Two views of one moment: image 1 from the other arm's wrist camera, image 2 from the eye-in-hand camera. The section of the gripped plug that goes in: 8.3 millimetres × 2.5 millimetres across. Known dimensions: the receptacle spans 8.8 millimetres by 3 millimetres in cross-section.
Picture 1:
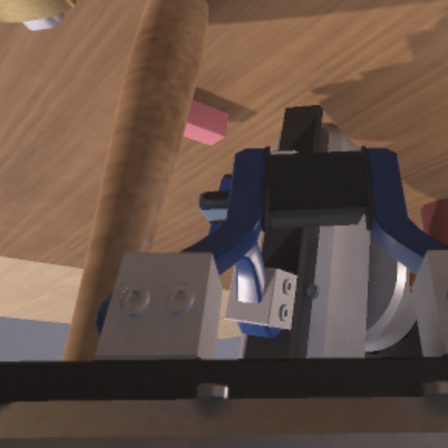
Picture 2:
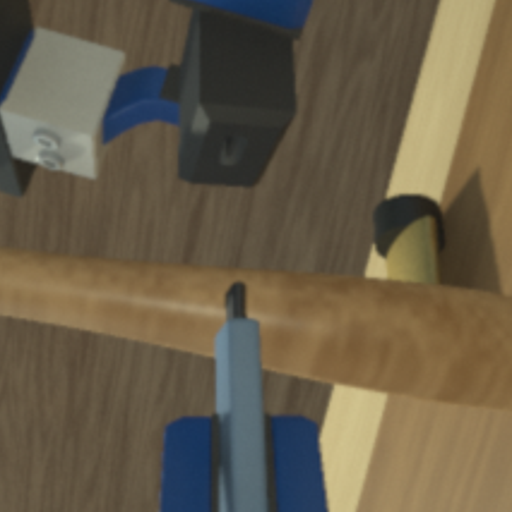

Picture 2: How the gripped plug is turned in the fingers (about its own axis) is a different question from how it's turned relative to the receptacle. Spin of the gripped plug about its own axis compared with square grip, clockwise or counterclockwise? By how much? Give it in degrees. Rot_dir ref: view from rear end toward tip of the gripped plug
10° clockwise
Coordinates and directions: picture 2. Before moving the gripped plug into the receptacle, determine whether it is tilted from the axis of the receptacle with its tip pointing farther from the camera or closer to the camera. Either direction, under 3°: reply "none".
none
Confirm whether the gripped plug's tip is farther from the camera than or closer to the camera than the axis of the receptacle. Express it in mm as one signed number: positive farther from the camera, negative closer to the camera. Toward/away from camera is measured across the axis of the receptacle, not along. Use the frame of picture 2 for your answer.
+30.7
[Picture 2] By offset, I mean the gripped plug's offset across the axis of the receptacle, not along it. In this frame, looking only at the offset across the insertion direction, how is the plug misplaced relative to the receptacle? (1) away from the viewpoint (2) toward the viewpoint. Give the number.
1
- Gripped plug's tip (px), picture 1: (217, 195)
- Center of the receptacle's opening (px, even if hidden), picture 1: (321, 203)
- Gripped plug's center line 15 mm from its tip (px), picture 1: (224, 206)
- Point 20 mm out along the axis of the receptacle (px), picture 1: (318, 218)
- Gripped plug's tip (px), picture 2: (235, 288)
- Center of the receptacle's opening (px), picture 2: (232, 150)
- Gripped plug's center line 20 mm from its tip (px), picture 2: (239, 406)
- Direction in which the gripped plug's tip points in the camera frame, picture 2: [-0.04, -0.93, 0.38]
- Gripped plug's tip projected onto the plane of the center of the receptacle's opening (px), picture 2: (234, 230)
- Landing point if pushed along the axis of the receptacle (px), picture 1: (211, 185)
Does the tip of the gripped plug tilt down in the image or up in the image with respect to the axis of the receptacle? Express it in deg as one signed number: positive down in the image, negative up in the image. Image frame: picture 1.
+1
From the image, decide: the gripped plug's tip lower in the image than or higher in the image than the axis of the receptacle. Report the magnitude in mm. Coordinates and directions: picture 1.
4.5 mm higher
